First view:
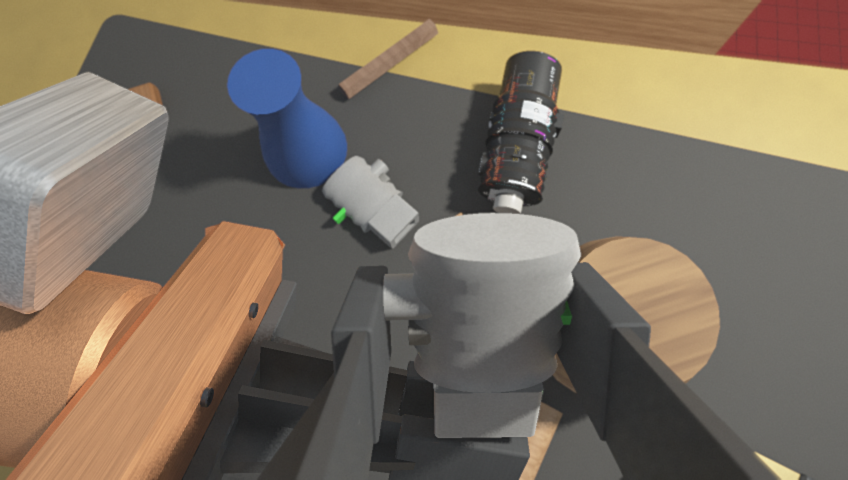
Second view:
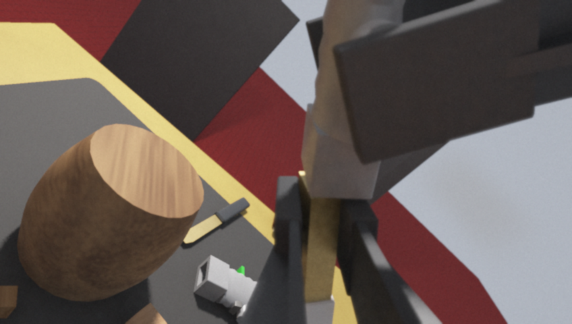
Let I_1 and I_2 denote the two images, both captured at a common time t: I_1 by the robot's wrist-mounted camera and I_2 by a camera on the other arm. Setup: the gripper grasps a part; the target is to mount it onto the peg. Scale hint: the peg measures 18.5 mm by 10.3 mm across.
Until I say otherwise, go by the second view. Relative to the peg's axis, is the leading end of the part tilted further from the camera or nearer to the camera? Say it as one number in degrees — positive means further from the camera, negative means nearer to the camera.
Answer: +1
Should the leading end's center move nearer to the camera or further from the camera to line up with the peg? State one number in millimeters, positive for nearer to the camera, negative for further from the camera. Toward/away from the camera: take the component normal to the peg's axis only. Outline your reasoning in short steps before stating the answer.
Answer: The second view: leading end at (333, 175), peg at (319, 183)
The first view: leading end at (481, 407), peg at (488, 406)
Let g be the gap along the axis, d the offset away from the second view's camera, and s the offset to the right in the second view
s ≈ 4.2 mm
In the second view it looks 2.8 mm out along the axis: 0.88 g + 0.48 d - 0.01 s = 2.8
In the first view it looks -1.9 mm across the axis (right is positive): 1.0 d + 0.01 s = -1.9
Solving: g = 4.3 mm, d = -1.9 mm
=> -1.9
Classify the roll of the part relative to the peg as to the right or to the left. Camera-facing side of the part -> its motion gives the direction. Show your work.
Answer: Across its leading end, its midline runs from (304, 174) to (361, 177)
Matched to the peg, that would run from (305, 176) to (360, 175)
So it's rolled about 7° to the left
=> Left
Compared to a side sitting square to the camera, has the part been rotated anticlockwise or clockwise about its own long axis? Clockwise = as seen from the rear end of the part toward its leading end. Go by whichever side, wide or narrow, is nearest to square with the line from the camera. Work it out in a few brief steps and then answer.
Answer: Across its leading end, its midline runs from (304, 174) to (361, 177)
Square to the camera, that would run from (304, 170) to (362, 180)
So it's rolled about 15° anticlockwise
=> Anticlockwise
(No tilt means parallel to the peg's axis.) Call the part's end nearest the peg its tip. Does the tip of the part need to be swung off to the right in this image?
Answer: Yes.
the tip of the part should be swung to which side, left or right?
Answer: right
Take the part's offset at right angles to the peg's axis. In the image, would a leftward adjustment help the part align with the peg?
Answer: Yes
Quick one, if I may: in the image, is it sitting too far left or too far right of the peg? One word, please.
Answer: right
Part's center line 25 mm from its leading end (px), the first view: (486, 348)
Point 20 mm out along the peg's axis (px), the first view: (495, 358)
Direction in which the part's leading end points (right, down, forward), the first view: [0.02, 0.80, 0.60]
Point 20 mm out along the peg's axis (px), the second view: (324, 126)
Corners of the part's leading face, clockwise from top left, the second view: (300, 155), (351, 158), (372, 200), (309, 197)
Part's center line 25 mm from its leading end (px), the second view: (345, 101)
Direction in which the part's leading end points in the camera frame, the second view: [-0.08, 0.89, 0.46]
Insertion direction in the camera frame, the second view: [-0.03, 0.90, 0.43]
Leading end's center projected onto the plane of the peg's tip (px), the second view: (331, 187)
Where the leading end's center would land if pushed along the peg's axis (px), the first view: (480, 417)
